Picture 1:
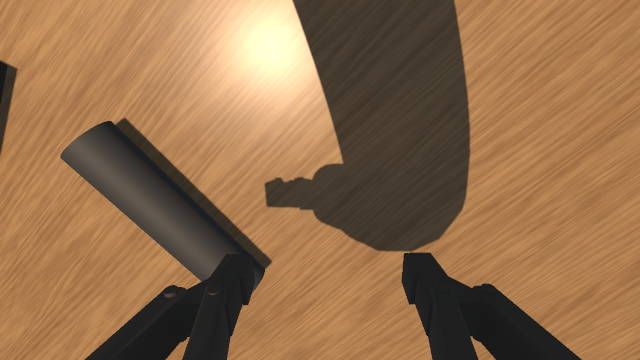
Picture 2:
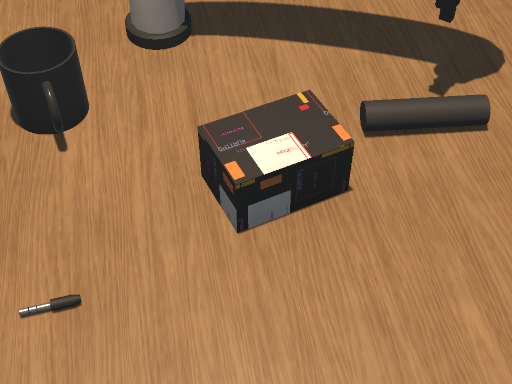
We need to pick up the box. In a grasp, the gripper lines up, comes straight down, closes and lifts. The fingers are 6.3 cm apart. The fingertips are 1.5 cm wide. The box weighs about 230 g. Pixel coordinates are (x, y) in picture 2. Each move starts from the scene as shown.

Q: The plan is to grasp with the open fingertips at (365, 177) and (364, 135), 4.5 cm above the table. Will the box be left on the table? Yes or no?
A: Yes

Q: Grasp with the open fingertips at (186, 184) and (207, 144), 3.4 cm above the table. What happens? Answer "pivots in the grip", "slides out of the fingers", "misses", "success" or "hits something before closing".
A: slides out of the fingers

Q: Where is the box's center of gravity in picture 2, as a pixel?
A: (274, 159)
